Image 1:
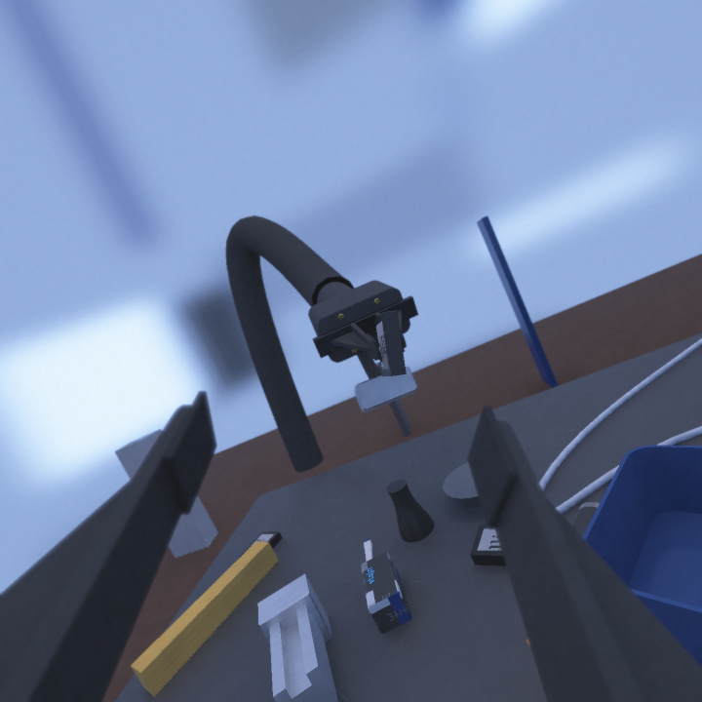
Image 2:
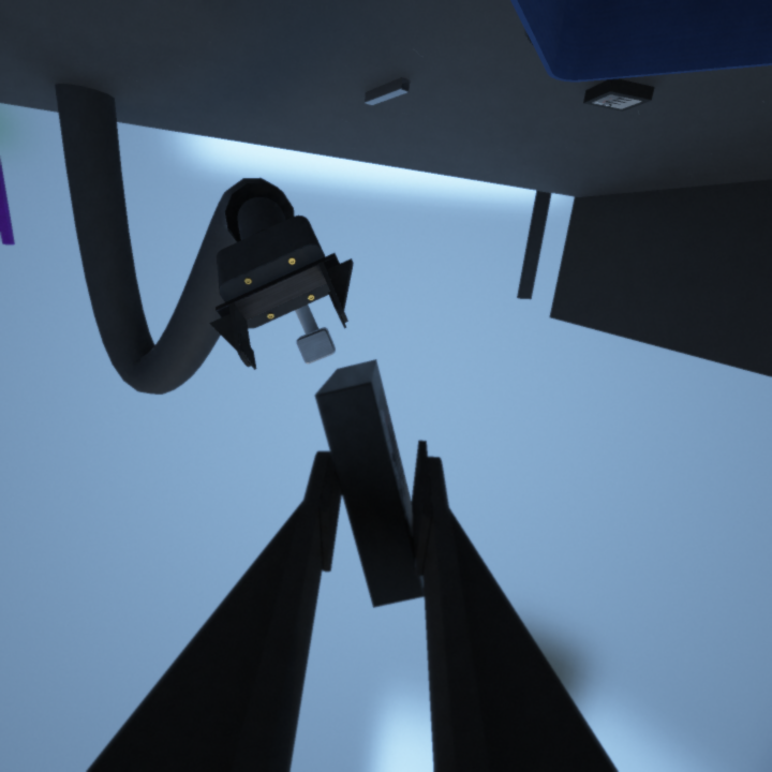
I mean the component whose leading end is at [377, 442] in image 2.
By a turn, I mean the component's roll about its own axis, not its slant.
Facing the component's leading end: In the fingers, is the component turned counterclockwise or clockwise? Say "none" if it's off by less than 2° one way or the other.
Clockwise
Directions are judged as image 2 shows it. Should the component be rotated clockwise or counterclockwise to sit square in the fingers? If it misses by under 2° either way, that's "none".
Clockwise
